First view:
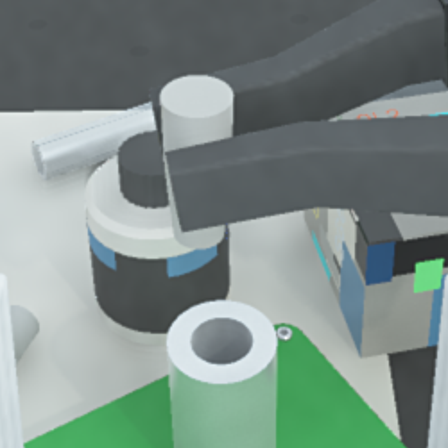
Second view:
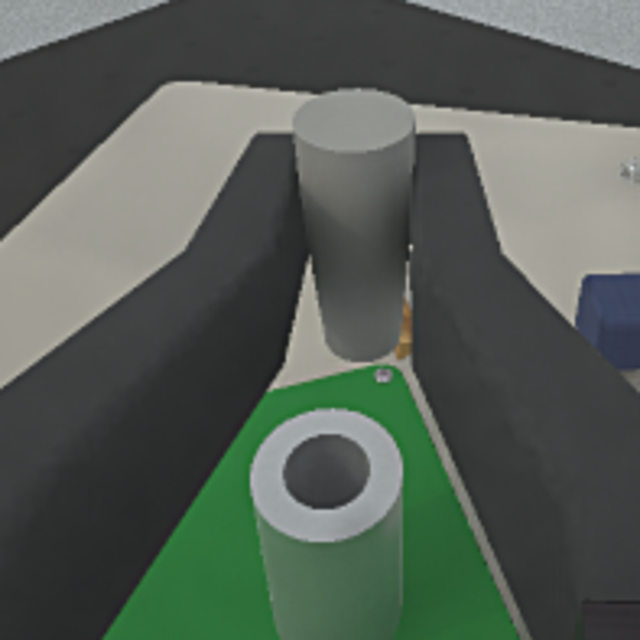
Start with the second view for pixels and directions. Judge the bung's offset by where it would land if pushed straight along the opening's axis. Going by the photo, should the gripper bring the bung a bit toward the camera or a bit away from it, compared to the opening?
A bit toward the camera, 2 mm.
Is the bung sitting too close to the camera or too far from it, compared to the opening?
Too far
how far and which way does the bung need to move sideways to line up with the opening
7 mm left
